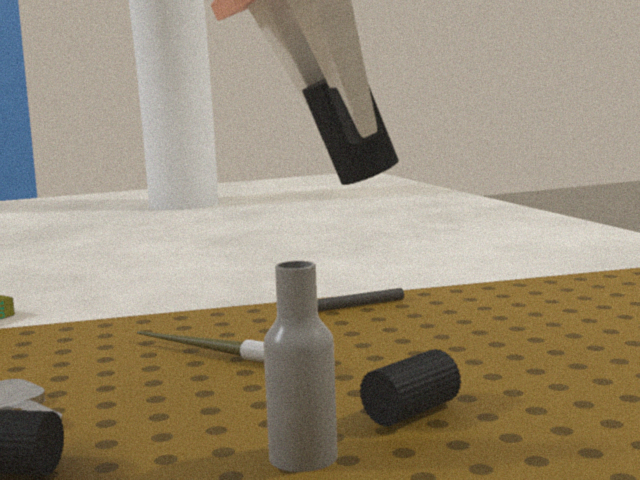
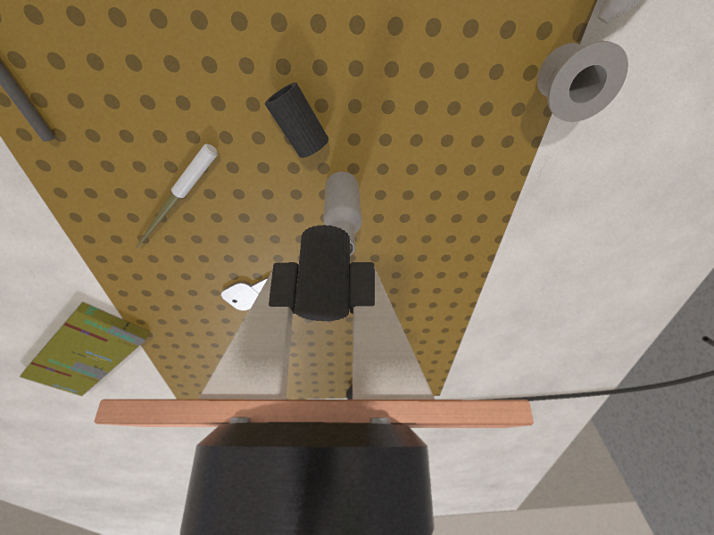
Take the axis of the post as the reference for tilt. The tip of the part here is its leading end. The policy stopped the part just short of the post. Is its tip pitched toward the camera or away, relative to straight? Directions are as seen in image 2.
Its tip is pitched toward the camera.
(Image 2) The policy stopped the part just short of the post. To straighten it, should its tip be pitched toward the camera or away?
Its tip should be pitched away from the camera.
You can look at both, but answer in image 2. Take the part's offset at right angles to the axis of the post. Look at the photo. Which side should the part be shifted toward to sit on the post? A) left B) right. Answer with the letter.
B
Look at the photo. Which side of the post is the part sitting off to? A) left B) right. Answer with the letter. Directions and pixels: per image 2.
A
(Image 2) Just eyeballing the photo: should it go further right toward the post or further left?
It should go further right.
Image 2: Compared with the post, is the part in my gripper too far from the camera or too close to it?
It's too close to the camera.
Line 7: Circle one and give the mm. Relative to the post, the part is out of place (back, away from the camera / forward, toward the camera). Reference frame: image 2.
Forward, toward the camera, 23.1 mm
